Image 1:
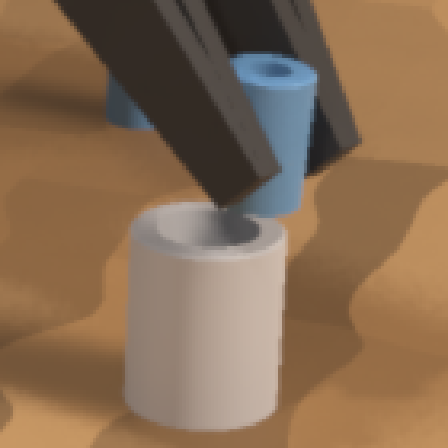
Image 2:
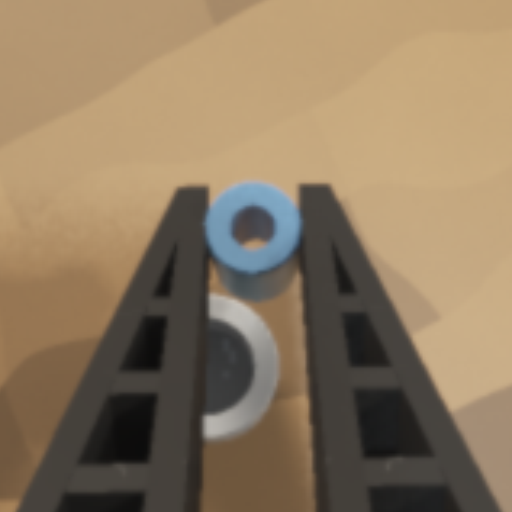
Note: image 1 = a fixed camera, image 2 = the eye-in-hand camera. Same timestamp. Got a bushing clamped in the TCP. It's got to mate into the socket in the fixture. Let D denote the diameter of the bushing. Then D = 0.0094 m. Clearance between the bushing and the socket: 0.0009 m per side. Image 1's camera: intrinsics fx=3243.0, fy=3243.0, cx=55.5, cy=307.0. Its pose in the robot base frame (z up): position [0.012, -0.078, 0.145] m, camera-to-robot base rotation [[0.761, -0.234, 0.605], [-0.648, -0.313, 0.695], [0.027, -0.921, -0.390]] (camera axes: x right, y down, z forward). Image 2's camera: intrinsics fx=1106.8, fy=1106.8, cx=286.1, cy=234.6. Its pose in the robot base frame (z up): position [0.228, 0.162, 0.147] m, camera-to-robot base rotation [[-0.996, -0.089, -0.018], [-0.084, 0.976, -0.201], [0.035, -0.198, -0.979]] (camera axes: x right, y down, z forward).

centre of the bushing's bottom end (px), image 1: (254, 199)
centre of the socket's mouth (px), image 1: (208, 228)
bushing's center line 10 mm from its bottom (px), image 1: (265, 107)
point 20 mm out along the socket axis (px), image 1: (217, 48)
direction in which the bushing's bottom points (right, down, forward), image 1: [-0.09, 0.91, 0.40]
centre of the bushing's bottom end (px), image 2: (256, 259)
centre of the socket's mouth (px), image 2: (206, 366)
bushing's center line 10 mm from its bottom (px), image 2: (254, 237)
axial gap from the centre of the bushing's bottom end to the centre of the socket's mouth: 7.8 mm
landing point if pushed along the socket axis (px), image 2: (256, 271)
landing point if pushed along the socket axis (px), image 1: (250, 270)

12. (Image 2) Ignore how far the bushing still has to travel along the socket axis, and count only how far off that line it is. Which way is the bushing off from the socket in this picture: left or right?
right

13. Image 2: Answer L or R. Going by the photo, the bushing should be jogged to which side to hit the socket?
L

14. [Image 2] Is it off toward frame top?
Yes

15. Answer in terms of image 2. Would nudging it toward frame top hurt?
Yes
